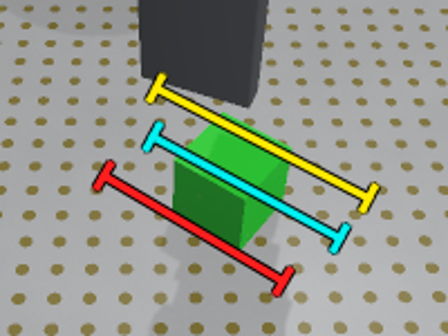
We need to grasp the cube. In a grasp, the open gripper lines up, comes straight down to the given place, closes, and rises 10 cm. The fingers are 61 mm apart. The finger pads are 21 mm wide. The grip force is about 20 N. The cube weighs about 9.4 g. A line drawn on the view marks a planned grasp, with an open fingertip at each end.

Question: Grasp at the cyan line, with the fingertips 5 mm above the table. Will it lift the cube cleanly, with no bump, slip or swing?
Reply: Yes.
